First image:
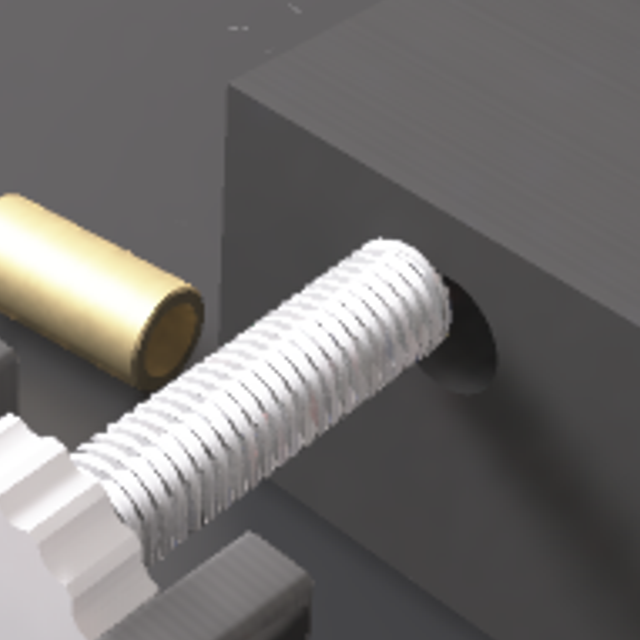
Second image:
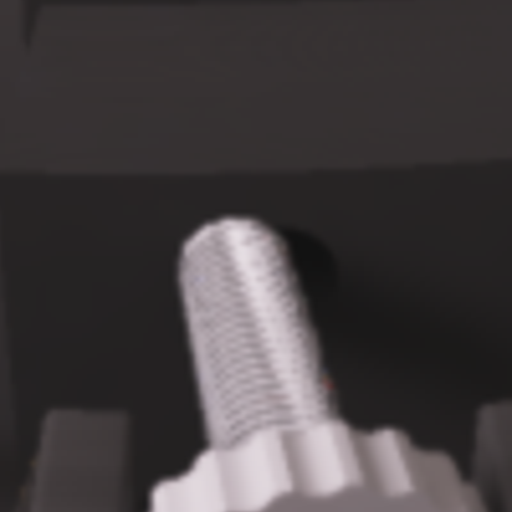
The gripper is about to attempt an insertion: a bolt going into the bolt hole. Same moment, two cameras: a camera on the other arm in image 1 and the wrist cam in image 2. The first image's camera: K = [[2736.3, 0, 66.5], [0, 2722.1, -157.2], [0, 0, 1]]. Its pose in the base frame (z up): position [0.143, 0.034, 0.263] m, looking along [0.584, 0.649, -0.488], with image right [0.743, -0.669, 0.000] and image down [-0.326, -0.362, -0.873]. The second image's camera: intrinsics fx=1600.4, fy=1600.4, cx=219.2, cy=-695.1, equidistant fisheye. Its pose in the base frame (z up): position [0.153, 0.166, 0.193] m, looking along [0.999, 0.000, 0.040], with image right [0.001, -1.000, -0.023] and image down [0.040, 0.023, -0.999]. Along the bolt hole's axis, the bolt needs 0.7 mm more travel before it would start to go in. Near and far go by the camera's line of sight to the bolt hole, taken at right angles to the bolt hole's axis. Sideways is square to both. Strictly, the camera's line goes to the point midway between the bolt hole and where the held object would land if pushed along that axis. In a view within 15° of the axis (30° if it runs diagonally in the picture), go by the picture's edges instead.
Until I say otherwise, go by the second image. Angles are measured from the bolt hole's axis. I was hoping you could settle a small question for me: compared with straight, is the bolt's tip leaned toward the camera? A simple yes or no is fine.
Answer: No
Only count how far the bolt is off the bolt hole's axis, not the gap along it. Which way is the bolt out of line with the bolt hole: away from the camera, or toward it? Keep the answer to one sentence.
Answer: It is out of line toward the camera.
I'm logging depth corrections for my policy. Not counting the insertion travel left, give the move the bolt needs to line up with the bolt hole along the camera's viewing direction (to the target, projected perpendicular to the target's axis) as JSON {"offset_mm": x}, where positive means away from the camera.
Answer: {"offset_mm": 2.4}
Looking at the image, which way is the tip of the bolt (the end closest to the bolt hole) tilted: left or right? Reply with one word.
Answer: left
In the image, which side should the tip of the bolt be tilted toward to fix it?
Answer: Right
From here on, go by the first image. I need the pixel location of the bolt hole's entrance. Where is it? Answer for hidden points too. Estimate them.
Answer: [444, 331]
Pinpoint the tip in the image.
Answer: [404, 293]
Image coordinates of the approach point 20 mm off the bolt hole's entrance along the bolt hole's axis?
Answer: [298, 426]
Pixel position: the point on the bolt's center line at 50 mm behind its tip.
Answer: [51, 552]
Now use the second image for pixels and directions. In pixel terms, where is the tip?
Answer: [234, 263]
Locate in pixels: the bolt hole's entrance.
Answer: [277, 276]
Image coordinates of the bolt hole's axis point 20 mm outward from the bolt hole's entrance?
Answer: [284, 379]
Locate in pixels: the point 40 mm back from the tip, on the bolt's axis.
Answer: [286, 476]
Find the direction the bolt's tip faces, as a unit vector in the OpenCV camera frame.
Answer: [-0.10, 0.08, 0.99]
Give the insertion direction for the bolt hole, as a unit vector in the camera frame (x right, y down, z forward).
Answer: [0.00, 0.04, 1.00]
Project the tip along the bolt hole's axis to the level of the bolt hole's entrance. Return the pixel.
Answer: [234, 259]
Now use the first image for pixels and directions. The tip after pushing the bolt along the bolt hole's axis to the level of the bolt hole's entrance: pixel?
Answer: [409, 289]
